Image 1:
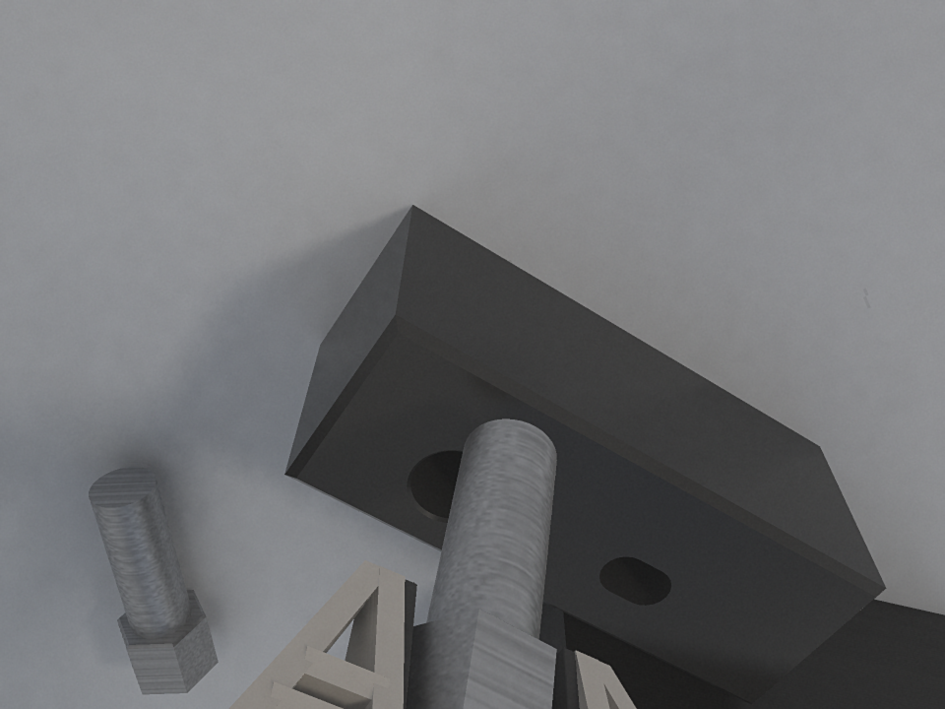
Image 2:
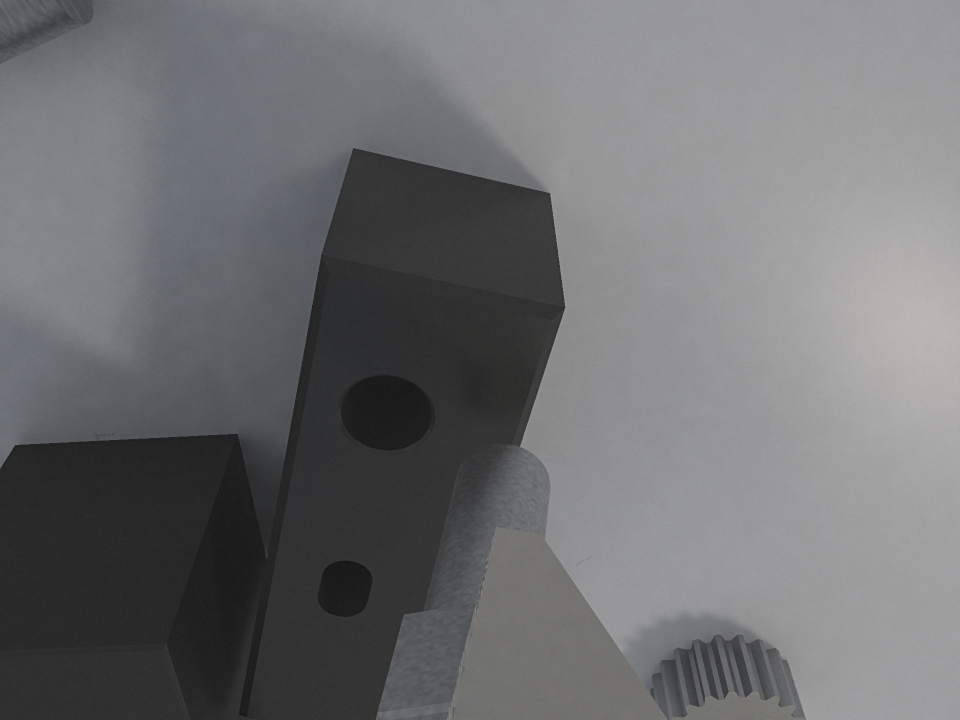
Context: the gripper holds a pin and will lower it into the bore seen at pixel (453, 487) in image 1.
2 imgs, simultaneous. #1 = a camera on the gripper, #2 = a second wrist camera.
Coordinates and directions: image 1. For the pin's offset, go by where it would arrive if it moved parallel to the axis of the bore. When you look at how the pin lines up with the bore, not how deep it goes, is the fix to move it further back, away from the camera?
Yes
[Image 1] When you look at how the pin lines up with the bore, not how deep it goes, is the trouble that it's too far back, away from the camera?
No
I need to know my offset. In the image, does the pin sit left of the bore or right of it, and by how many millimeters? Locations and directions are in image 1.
Right of it, 7 mm
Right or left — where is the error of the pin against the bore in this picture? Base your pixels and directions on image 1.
Right
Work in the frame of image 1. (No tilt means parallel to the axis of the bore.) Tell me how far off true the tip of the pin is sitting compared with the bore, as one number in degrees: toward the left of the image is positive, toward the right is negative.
-7°
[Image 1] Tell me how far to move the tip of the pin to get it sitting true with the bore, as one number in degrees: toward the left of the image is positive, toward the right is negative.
7°
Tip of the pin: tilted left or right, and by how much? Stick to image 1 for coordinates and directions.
Right by 7°
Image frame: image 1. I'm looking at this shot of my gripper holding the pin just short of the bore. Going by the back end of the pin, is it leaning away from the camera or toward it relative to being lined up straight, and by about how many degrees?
Away from the camera, 4°
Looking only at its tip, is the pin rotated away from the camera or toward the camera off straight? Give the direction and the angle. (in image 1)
Toward the camera, 4°
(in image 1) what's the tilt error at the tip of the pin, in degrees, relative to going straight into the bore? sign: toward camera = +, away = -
+4°
